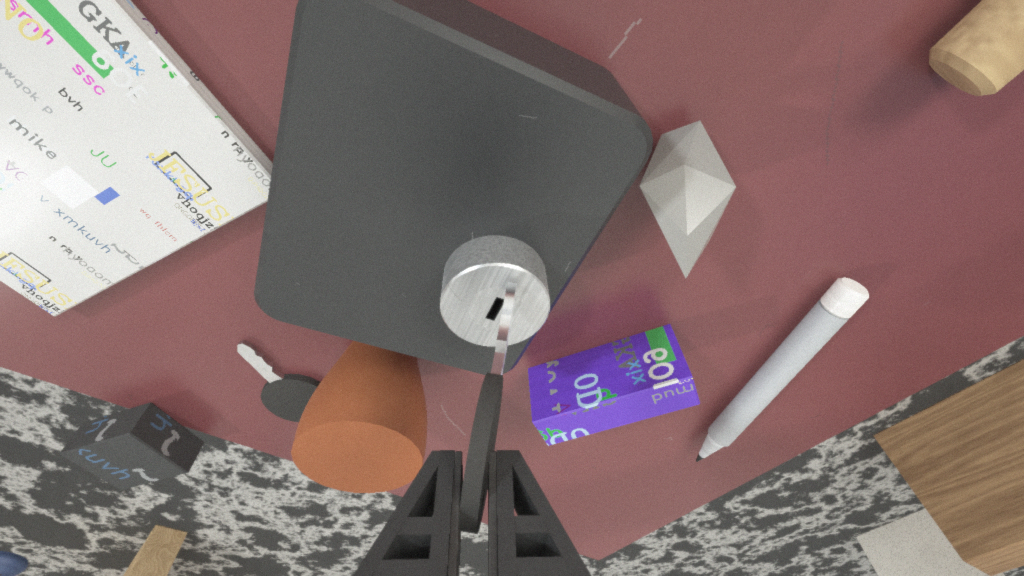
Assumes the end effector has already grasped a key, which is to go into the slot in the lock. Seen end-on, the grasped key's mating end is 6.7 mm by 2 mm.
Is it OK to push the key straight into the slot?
No. Swing the key's tail end 11° right and 22° toward the camera, pivoting on its tip. Twist it 21° clockwise, as seen from its tail end. Shift the key 4.1 mm left and 7.5 mm away from the camera. Then guide it straight in.
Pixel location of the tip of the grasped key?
(512, 284)
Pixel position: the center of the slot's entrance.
(495, 308)
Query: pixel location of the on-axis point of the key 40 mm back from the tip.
(479, 473)
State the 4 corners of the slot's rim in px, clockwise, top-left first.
(496, 296), (506, 299), (494, 320), (485, 318)
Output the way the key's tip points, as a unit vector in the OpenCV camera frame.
[0.15, -0.86, 0.48]
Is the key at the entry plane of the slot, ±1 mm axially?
yes
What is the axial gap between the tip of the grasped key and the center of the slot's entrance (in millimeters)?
0.7 mm
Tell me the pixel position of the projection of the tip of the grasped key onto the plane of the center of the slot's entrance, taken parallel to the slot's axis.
(512, 282)
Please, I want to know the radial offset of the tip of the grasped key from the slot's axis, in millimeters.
8.5 mm
